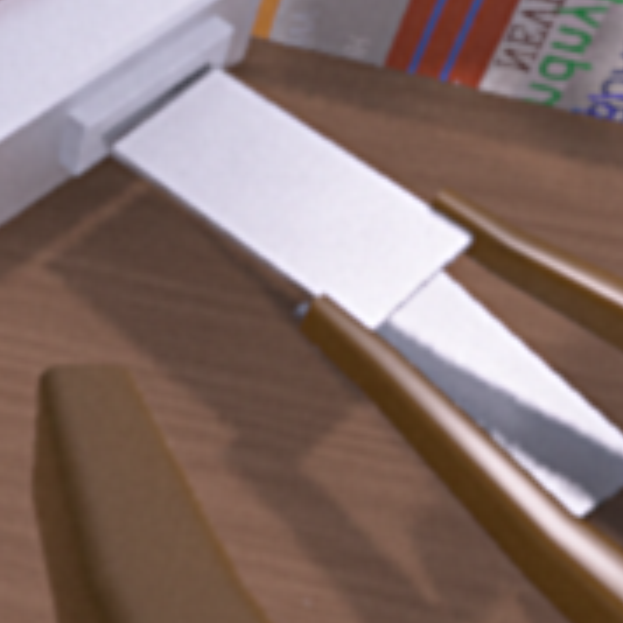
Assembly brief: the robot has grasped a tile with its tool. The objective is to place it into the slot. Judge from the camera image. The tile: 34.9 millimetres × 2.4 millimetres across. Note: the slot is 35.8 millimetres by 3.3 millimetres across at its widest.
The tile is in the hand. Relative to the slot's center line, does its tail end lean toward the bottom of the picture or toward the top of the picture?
up
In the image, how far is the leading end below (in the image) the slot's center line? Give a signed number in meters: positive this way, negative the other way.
0.0006
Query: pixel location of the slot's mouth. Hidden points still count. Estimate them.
(157, 101)
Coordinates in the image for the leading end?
(164, 109)
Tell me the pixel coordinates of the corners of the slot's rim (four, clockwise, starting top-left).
(102, 133), (211, 60), (208, 70), (100, 143)
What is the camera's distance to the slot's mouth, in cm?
33.5 cm
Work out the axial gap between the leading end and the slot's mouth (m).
0.0023 m
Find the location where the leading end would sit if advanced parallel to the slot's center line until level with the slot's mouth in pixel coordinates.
(156, 104)
